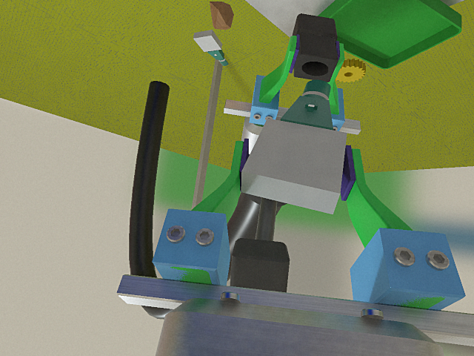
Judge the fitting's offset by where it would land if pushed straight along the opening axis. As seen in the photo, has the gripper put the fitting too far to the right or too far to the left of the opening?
It has put it too far to the right.
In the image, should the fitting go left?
Yes
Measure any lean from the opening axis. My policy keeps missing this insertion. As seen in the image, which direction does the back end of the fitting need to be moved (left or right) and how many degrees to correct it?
Right, 9 degrees
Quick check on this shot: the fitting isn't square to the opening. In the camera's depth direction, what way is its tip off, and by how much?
Away from the camera, 12°
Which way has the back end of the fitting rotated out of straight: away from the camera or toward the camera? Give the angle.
Toward the camera, 12°
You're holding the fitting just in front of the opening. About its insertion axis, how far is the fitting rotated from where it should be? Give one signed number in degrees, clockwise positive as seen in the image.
-8°
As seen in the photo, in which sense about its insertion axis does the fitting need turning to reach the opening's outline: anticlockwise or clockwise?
clockwise
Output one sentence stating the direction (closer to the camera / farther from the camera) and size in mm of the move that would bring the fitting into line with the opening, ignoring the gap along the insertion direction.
Move it 4.5 mm closer to the camera.
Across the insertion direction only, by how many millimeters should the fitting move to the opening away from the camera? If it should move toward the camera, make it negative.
-4.5 mm
